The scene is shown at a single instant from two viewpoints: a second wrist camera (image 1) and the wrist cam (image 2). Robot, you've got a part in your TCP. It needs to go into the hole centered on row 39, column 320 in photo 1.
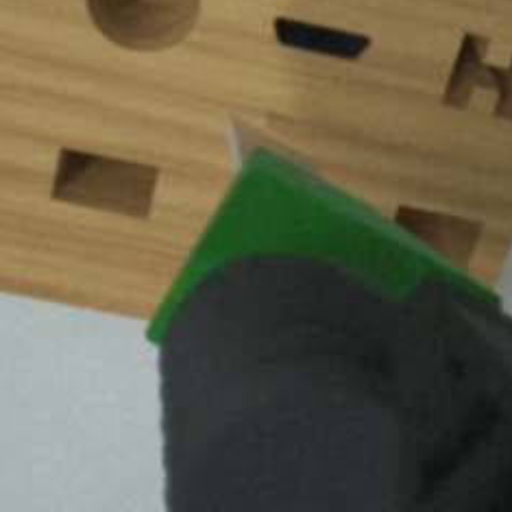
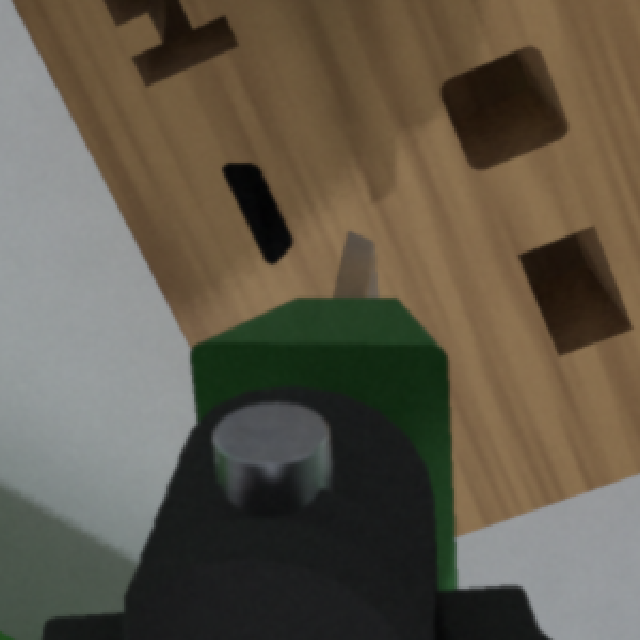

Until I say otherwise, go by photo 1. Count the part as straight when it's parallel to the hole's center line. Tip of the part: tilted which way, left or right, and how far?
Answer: 8° to the left
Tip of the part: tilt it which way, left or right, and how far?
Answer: 8° to the right
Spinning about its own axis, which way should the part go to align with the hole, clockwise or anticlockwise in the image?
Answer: It should go anticlockwise.
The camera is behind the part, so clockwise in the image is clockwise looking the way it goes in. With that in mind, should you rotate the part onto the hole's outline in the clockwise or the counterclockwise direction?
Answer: Rotate it in the counterclockwise direction.
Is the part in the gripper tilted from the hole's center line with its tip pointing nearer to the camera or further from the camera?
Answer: Further
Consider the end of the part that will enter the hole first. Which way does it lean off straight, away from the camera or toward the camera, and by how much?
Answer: Away from the camera, 7°
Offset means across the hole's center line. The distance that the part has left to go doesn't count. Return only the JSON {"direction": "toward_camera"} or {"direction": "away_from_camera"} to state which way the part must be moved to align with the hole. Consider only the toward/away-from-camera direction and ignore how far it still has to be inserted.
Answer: {"direction": "toward_camera"}
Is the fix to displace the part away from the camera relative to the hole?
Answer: No
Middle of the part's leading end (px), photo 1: [266, 145]
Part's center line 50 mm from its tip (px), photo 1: [344, 365]
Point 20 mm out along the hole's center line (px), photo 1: [328, 102]
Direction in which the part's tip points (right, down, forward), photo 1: [-0.14, -0.23, 0.96]
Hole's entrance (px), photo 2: [260, 210]
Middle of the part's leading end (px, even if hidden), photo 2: [364, 285]
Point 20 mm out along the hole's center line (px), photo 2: [267, 280]
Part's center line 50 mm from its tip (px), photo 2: [317, 572]
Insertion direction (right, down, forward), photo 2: [0.04, -0.33, 0.94]
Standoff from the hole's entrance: 18.0 mm
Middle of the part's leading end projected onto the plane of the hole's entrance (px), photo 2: [346, 222]
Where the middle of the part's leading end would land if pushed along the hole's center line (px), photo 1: [266, 85]
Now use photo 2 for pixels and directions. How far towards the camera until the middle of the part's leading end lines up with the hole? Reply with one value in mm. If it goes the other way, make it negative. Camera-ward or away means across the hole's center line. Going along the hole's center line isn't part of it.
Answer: 3.8
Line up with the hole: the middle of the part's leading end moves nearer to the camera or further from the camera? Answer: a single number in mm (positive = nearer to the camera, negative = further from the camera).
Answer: 3.8
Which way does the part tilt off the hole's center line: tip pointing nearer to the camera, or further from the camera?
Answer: Further
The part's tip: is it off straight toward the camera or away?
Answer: Away, by 3°.
